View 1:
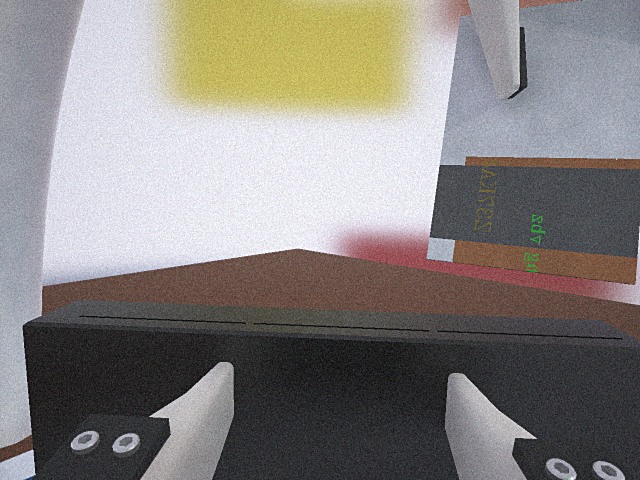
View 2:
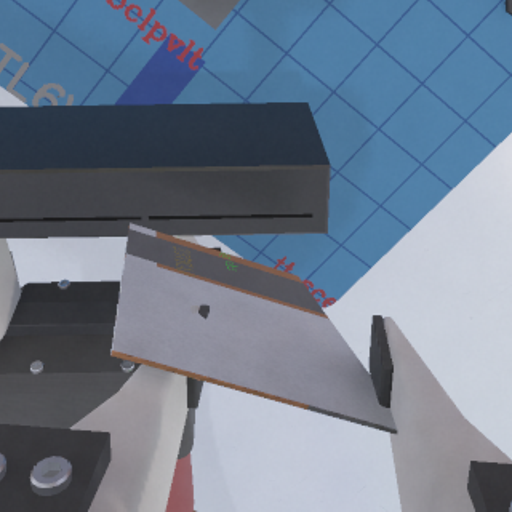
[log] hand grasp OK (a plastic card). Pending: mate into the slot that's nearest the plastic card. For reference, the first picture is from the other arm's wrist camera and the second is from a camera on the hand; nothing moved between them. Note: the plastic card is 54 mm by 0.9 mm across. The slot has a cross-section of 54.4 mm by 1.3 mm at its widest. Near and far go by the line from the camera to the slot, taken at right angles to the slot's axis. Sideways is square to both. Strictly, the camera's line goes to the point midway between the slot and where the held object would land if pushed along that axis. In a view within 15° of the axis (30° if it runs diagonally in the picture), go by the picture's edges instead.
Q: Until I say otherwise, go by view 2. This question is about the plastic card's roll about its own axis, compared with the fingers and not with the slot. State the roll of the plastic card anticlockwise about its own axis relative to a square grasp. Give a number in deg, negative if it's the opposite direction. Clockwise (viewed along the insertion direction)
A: -18
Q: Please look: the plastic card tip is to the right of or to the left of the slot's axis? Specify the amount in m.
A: Left, 0.0045 m
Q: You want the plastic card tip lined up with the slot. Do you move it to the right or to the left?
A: Right
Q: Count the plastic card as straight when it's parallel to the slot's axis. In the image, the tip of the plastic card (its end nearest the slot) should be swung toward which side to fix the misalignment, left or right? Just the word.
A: right
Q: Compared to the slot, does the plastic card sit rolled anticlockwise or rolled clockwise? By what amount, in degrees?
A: Clockwise, 22°
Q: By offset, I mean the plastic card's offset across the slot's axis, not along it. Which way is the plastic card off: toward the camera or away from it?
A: Away from the camera, 1.1 mm.
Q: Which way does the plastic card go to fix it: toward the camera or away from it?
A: Toward the camera, 1.1 mm.
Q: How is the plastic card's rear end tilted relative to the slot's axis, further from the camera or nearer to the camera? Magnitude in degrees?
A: Nearer, 16°
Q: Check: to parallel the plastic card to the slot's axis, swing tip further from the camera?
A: No
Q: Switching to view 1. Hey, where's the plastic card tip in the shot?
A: (520, 270)
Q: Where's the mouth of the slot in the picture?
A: (528, 334)
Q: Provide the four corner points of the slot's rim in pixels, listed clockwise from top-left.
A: (439, 330), (618, 337), (621, 339), (440, 332)
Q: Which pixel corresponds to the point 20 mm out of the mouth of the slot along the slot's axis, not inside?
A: (535, 269)
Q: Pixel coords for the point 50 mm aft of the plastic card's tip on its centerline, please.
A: (537, 110)
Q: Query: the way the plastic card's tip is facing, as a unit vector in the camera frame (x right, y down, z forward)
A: [-0.17, 0.98, -0.12]
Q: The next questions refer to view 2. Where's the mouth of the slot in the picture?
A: (230, 216)
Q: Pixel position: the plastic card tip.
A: (215, 251)
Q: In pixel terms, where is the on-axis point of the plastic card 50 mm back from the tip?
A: (238, 314)
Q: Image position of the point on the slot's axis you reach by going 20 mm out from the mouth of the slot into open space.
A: (230, 249)
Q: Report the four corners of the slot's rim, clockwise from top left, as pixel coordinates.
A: (151, 216), (310, 213), (309, 217), (151, 219)
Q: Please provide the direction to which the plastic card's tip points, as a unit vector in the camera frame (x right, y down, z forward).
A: [-0.14, -0.09, 0.99]
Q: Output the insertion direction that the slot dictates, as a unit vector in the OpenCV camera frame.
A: [-0.01, -0.35, 0.94]
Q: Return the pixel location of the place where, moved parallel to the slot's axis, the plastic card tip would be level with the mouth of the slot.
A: (217, 219)
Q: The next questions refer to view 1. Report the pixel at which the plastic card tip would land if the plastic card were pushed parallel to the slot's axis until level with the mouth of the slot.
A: (514, 335)
